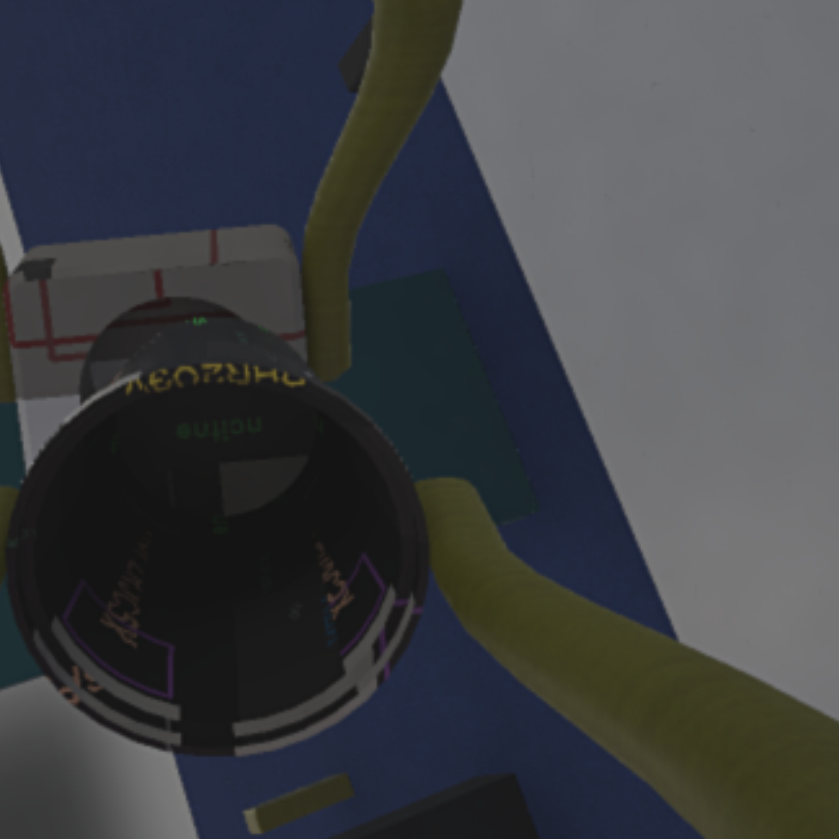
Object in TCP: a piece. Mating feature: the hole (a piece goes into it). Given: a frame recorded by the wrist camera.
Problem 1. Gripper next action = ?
Move the piece 5.4 mm left and 5.0 mm away from the camera. Then slide it straight in.
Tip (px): x=216, y=420
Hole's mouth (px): x=179, y=393
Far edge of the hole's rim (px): x=176, y=487
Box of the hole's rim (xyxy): [79, 296, 278, 487]
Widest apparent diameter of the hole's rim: 199 px
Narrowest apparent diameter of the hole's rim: 189 px
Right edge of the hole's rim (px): x=278, y=396
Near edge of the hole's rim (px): x=182, y=296
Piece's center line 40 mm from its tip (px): x=218, y=550
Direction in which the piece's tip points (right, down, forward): [-0.02, -0.21, 0.98]
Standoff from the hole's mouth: 26.4 mm
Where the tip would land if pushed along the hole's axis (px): x=215, y=363
